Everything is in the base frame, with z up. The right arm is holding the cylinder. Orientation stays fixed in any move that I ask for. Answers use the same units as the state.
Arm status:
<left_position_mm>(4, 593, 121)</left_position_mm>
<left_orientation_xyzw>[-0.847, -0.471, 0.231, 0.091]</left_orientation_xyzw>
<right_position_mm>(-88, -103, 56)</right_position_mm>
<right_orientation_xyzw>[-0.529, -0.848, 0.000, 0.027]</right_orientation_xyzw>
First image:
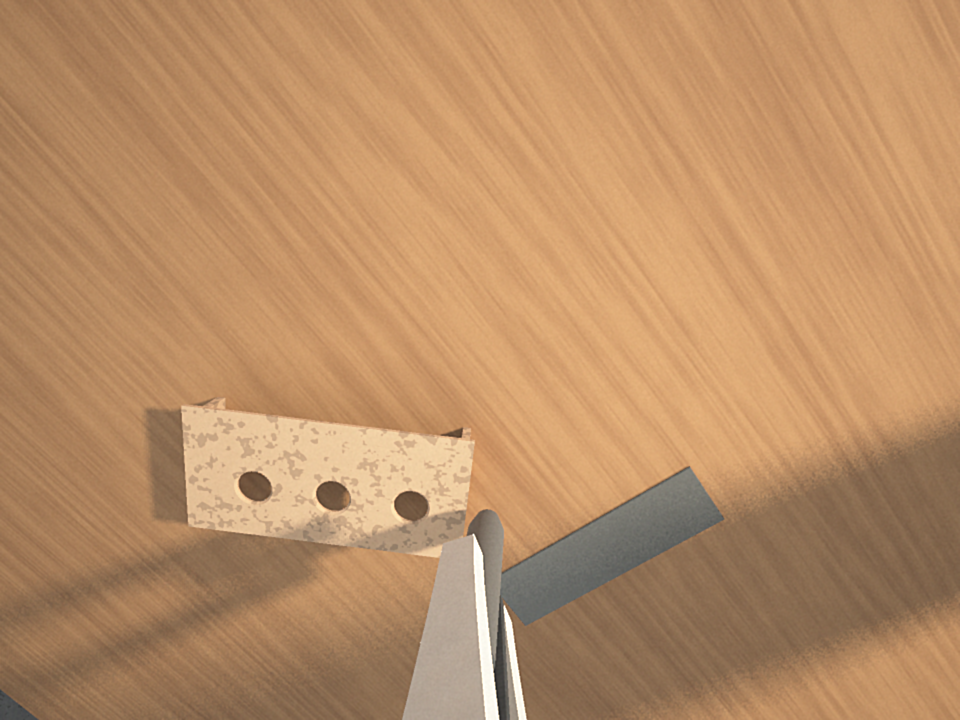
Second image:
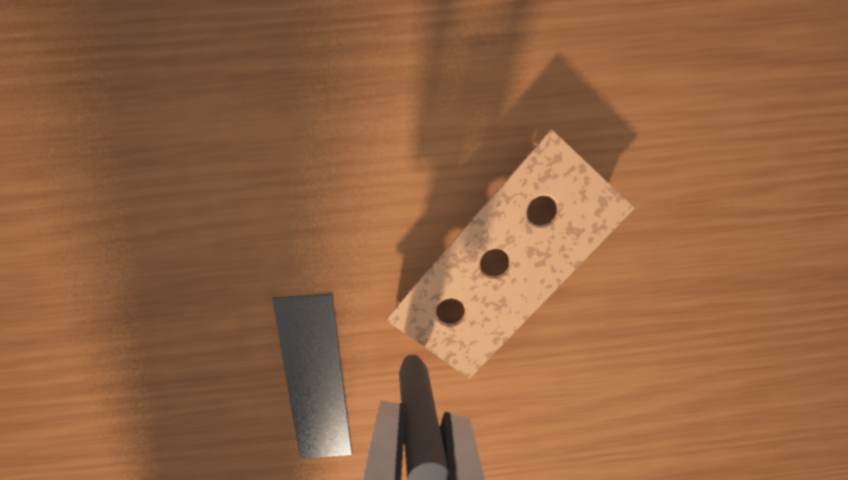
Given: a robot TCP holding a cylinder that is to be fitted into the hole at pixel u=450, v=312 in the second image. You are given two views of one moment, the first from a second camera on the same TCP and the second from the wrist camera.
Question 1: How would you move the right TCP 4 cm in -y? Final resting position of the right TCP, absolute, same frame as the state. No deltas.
(-88, -143, 56)
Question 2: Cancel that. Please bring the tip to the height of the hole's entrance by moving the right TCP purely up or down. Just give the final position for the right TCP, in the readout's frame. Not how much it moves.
(-88, -103, 53)
